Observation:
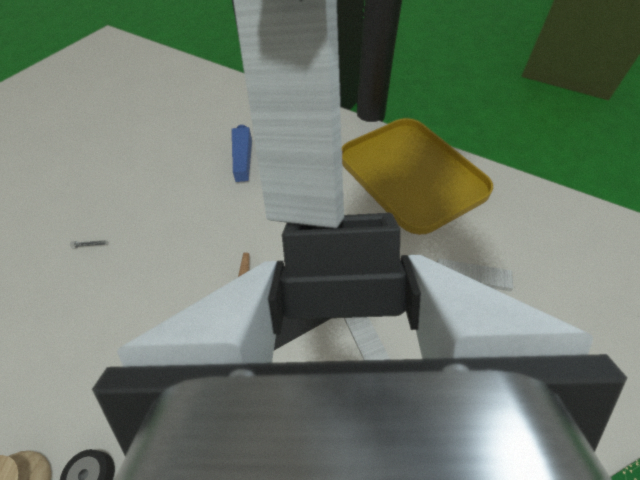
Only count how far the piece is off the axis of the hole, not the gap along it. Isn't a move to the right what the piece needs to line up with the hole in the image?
Yes
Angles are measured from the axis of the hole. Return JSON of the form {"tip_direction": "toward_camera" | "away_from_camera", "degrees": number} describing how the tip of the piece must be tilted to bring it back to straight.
{"tip_direction": "toward_camera", "degrees": 10}
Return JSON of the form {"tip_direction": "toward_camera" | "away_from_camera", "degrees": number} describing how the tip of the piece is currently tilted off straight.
{"tip_direction": "away_from_camera", "degrees": 10}
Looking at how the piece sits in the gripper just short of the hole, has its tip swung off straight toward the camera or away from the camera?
Its tip has swung 10° away from the camera.
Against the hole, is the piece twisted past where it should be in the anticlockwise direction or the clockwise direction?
clockwise
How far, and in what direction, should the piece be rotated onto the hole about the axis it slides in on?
20 degrees counterclockwise
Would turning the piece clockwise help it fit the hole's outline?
No.
